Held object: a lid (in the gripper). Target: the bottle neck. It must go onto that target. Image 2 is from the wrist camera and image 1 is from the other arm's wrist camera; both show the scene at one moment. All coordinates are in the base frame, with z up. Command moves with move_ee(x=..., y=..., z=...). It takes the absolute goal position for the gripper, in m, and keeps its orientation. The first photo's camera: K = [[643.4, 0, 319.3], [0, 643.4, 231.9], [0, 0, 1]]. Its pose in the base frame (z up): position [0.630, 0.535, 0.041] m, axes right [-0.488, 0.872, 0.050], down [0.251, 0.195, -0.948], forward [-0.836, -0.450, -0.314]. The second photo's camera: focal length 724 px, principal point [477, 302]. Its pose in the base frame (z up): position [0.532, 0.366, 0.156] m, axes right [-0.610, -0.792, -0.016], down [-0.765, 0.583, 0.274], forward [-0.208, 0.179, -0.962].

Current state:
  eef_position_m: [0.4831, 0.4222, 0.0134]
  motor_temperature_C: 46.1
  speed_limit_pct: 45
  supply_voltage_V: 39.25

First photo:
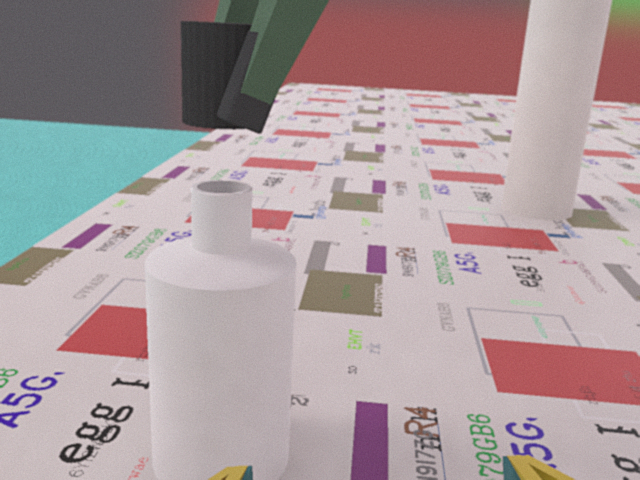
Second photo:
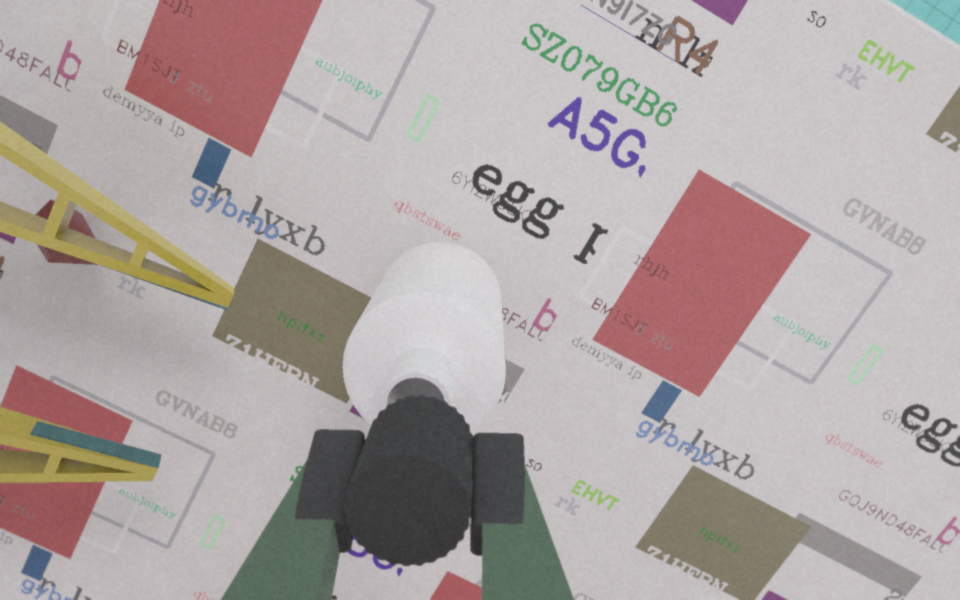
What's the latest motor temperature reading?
46.1 C
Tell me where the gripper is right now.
[0.4831, 0.4222, 0.0134]
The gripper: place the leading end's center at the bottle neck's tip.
move_ee(x=0.4859, y=0.4235, z=-0.0046)
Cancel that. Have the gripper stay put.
move_ee(x=0.4831, y=0.4222, z=0.0134)
